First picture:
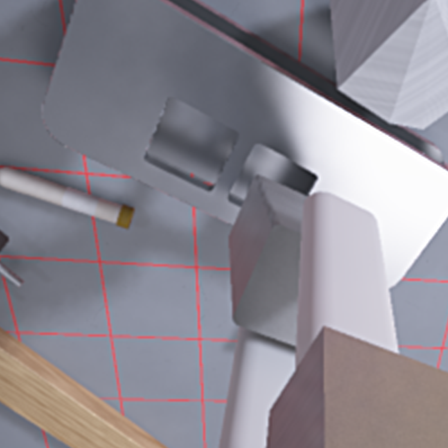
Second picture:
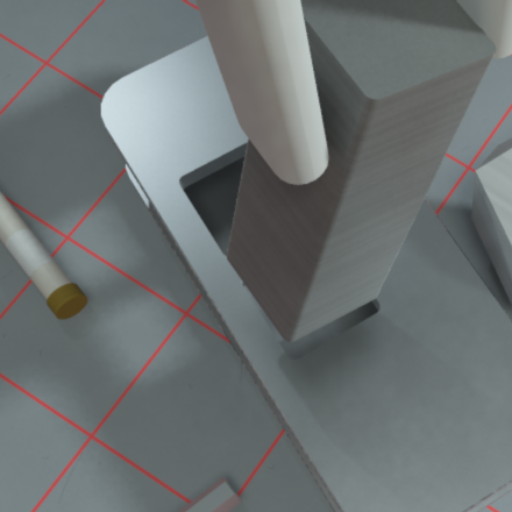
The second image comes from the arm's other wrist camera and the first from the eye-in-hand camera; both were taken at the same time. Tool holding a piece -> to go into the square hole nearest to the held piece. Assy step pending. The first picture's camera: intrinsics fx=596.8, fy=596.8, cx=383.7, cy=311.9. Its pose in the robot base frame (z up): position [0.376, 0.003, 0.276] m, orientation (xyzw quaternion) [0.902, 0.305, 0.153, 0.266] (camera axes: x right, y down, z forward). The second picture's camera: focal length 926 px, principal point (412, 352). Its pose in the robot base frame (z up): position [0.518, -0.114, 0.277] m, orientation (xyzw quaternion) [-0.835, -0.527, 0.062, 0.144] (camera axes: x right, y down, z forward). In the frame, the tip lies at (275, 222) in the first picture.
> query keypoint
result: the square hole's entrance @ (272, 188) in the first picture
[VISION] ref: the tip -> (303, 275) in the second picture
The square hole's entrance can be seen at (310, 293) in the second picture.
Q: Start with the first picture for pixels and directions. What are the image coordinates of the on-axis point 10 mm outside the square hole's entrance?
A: (272, 198)
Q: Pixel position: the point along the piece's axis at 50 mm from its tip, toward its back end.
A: (289, 256)
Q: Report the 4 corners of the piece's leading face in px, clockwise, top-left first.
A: (255, 172), (324, 204), (294, 268), (226, 240)
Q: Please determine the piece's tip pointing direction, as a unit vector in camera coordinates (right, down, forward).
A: [-0.25, -0.35, 0.90]
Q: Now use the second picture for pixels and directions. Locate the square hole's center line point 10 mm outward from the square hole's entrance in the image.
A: (308, 279)
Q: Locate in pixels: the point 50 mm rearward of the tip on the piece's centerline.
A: (344, 150)
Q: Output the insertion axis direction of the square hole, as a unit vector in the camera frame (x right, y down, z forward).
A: [-0.05, 0.31, 0.95]
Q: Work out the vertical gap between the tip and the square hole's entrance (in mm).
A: 23.6 mm
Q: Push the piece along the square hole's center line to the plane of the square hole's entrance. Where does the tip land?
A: (308, 308)
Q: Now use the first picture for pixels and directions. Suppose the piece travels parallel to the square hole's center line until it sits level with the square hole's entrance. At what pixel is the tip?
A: (277, 197)
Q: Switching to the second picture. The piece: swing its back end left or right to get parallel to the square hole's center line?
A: left
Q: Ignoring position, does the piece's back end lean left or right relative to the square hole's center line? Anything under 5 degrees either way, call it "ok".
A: right
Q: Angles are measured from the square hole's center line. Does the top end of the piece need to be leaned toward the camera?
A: Yes
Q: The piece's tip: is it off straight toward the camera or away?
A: Toward, by 7°.
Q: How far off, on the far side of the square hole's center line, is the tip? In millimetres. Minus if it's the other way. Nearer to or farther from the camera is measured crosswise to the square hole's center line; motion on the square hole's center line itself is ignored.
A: -4.3
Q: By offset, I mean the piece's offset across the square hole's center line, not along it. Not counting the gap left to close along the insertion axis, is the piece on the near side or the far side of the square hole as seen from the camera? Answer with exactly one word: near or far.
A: near
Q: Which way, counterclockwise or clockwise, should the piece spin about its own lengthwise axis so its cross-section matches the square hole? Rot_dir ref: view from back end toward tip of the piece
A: clockwise
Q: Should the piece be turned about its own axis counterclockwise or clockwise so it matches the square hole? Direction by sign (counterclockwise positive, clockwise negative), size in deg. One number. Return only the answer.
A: -3
